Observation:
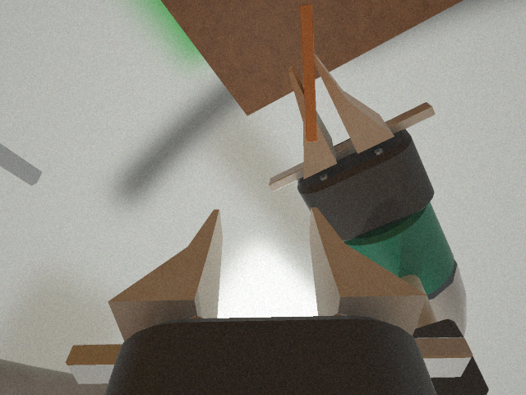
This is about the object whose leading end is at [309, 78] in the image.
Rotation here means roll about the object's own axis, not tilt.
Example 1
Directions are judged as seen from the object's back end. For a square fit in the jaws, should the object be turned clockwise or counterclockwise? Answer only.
clockwise
